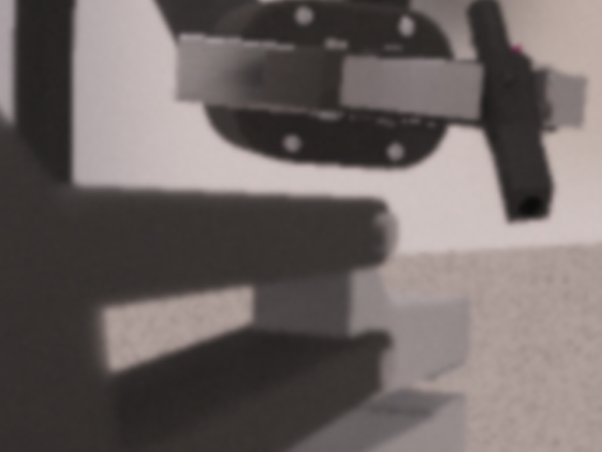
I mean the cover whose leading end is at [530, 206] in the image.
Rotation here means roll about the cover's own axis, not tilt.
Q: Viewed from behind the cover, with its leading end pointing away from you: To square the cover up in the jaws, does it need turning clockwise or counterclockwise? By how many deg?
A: 18° counterclockwise
